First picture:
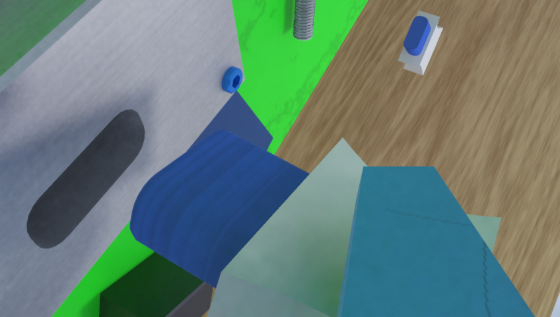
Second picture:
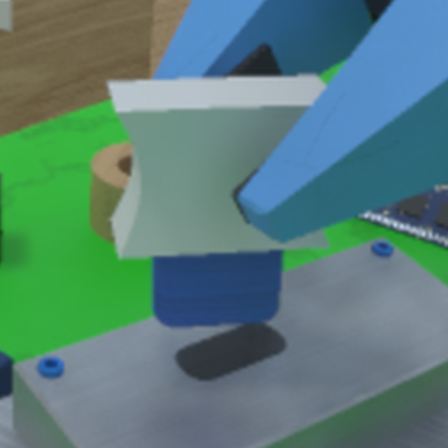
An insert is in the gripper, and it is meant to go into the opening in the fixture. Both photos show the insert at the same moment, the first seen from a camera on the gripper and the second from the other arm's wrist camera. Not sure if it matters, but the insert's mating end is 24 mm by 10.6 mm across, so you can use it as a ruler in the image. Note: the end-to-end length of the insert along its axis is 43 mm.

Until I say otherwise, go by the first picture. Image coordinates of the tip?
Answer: [180, 178]
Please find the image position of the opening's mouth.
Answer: [91, 177]
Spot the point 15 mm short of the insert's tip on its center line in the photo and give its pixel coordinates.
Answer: [268, 228]
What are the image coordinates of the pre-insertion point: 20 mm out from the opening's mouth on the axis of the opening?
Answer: [200, 234]
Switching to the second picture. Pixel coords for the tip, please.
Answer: [215, 311]
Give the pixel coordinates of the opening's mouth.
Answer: [231, 350]
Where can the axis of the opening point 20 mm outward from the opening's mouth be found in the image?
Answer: [245, 268]
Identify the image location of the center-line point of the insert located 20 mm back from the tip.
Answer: [219, 215]
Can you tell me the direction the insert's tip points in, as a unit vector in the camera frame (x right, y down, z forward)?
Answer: [0.05, 0.85, 0.52]
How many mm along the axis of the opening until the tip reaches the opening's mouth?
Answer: 12.2 mm
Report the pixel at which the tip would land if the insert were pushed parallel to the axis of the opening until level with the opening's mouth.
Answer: [207, 360]
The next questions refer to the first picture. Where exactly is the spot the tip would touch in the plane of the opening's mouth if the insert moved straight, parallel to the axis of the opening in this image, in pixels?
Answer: [116, 147]
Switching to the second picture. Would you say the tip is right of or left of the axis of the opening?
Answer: left
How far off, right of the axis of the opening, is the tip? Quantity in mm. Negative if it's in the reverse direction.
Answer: -4.4
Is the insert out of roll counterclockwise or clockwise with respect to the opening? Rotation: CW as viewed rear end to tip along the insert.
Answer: clockwise
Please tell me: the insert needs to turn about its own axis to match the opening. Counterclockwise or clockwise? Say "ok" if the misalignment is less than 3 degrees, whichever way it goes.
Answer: counterclockwise
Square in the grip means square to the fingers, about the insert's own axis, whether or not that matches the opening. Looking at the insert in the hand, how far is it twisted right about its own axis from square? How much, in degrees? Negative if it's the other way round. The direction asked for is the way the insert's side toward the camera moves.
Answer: -27
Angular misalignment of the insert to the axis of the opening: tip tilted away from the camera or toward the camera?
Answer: toward
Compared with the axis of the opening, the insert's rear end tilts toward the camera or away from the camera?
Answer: away
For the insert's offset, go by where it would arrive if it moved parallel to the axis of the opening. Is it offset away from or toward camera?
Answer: Toward
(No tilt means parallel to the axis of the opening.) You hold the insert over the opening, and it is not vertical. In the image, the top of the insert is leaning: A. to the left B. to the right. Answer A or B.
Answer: A
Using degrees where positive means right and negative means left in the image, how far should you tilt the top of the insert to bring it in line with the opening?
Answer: 5°
